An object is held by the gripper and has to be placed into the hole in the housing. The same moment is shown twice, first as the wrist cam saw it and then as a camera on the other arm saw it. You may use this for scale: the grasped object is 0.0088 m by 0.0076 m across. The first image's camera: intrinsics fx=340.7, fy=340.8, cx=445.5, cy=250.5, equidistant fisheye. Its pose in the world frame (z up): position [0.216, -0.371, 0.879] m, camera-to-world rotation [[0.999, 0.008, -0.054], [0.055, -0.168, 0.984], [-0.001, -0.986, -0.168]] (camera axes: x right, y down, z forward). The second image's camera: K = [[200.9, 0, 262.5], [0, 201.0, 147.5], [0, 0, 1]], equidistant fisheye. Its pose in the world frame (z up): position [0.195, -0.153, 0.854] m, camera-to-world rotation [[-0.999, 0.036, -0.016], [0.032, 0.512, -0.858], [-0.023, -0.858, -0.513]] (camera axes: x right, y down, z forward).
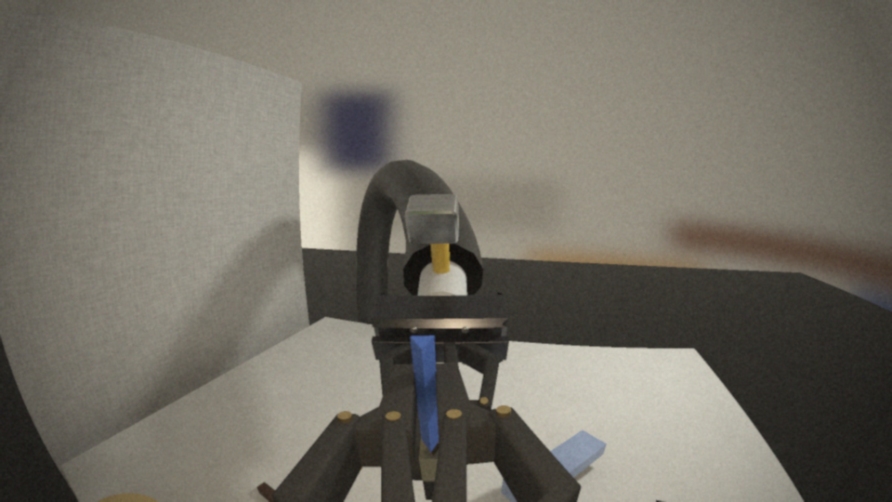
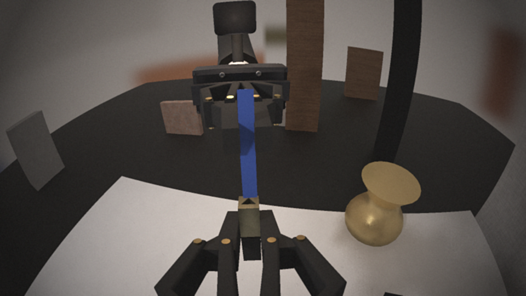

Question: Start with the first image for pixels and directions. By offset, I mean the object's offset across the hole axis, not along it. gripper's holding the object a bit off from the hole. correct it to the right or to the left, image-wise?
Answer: to the right

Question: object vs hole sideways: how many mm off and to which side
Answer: 1.2 mm, left
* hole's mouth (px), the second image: [248, 201]
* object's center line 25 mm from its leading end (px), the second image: [248, 158]
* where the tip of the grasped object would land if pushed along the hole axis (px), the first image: [431, 448]
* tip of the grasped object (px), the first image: [430, 443]
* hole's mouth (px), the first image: [433, 446]
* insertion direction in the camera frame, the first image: [0.02, 0.92, 0.39]

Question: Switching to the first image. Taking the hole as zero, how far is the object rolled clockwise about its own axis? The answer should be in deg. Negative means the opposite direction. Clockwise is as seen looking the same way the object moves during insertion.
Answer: -3
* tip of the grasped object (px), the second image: [250, 195]
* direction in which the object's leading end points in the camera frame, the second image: [0.02, 0.95, 0.30]
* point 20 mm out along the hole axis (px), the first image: [431, 422]
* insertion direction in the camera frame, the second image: [0.02, 0.95, 0.30]
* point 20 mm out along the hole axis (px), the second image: [246, 173]
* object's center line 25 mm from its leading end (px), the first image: [427, 411]
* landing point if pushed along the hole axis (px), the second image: [250, 201]
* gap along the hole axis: 4.0 mm
